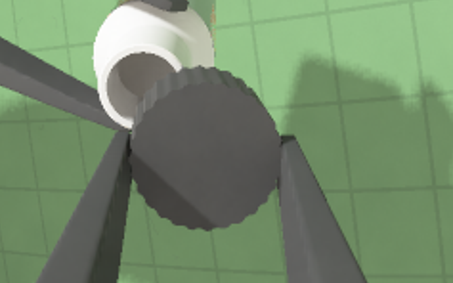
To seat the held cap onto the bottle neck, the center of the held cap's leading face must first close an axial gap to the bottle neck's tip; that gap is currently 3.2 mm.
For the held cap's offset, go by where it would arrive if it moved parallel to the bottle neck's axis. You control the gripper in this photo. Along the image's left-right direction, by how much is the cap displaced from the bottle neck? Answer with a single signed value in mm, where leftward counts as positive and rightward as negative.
-10 mm

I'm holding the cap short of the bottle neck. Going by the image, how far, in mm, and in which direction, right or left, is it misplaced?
10 mm, right

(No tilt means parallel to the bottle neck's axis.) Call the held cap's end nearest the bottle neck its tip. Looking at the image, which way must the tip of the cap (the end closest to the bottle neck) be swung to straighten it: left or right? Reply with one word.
right

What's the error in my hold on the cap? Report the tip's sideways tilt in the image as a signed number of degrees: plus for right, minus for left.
-3°

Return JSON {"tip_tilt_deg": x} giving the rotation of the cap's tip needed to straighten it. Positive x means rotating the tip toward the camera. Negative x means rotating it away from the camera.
{"tip_tilt_deg": 6}

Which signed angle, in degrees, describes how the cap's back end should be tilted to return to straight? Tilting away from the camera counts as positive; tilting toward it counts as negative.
+6°

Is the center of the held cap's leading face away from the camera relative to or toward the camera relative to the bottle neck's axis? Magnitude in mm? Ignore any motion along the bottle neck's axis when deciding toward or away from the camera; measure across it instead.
Away, 4 mm

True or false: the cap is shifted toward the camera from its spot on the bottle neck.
False

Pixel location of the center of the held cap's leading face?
(200,132)

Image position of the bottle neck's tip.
(143,88)

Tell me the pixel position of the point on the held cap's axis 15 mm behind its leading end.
(205,155)

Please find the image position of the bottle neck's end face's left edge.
(98,79)

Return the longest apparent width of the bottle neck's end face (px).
91 px

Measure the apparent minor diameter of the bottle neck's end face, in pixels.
87 px

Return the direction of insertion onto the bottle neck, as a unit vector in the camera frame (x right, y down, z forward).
[0.01, -0.06, 1.00]

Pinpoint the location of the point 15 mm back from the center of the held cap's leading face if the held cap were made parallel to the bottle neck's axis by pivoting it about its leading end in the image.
(198,165)

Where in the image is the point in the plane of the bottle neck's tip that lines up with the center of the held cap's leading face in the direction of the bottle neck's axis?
(200,126)
